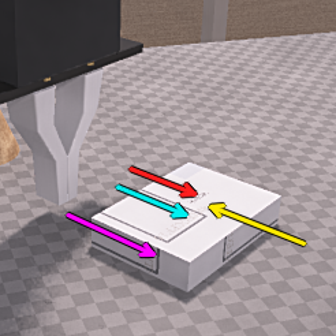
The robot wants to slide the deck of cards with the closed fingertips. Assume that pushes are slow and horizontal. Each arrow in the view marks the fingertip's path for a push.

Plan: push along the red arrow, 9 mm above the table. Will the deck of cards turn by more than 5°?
Yes
